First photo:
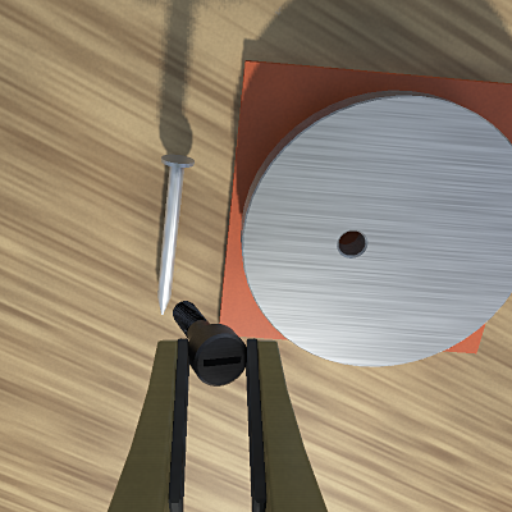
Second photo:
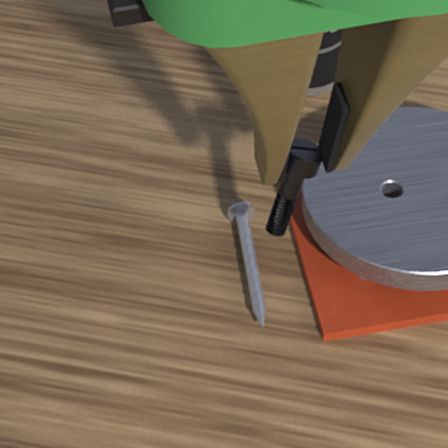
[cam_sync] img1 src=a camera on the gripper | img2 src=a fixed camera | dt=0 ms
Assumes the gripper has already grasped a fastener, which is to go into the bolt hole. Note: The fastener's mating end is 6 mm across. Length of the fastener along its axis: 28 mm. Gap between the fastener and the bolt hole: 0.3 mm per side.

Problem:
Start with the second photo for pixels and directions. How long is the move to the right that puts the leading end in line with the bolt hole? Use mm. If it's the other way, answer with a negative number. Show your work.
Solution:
Leading end at [275, 230], bolt hole at [392, 189]
Gap along the axis ≈ 8.7 mm
Pushed straight in, it lands at [275, 251]
Its miss has a component of 113.4 px to the left
Scale that way ≈ 3.41 px/mm
Offset = 113.4 / 3.41 = 33.3 mm
=> 33.3

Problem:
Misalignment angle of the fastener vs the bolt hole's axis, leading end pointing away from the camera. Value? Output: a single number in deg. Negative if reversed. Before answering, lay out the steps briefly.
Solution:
If it were straight, the fastener would be seen about 42° from end-on
It's seen about 56° from end-on
Its rear end leans 56 - 42 = 14° further from the camera, so its leading end points nearer to the camera
=> -14

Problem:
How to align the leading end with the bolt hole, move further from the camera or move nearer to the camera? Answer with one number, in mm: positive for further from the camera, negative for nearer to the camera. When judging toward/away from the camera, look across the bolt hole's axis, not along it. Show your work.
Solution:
The second photo: leading end at [275, 230], bolt hole at [392, 189]
The first photo: leading end at [184, 311], bolt hole at [352, 244]
Let g be the gap along the axis, d the offset away from the second photo's camera, and s the offset to the right in the second photo
s ≈ -33.3 mm
In the second photo it looks -14.9 mm out along the axis: 0.7 g + 0.71 d + 0.05 s = -14.9
In the first photo it looks -3.7 mm out along the axis: 0.43 g - 0.57 d + 0.69 s = -3.7
Solving: g = 8.7 mm, d = -27.2 mm
=> 27.2
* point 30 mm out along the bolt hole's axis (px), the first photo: [383, 302]
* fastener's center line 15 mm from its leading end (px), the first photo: [202, 336]
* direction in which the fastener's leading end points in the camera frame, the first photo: [-0.32, -0.26, 0.91]
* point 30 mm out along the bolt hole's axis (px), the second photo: [399, 115]
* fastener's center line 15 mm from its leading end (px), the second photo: [290, 187]
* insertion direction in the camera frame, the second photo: [-0.05, 0.71, 0.70]
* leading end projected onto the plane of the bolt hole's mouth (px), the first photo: [185, 295]
